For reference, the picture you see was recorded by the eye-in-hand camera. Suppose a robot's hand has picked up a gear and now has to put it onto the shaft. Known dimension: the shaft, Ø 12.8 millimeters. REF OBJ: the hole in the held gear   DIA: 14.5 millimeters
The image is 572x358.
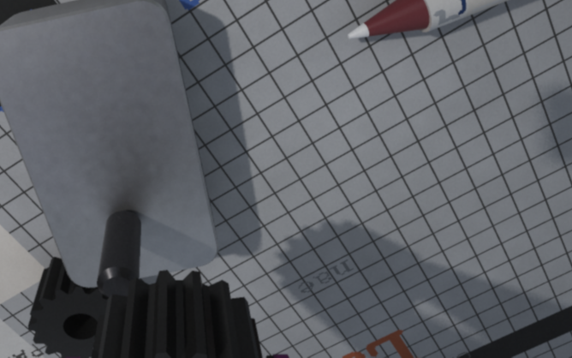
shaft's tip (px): (117, 288)
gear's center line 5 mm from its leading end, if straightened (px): (177, 347)
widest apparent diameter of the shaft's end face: 29 px
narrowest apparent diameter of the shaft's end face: 22 px
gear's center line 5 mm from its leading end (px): (176, 347)
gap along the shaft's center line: 15.9 mm
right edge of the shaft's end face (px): (132, 288)
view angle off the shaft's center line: 45°
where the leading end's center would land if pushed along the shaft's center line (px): (174, 286)
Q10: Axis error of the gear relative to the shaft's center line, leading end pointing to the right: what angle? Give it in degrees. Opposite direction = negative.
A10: 2
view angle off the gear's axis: 49°
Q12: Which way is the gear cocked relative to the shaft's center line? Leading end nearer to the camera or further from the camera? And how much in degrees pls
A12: 0°
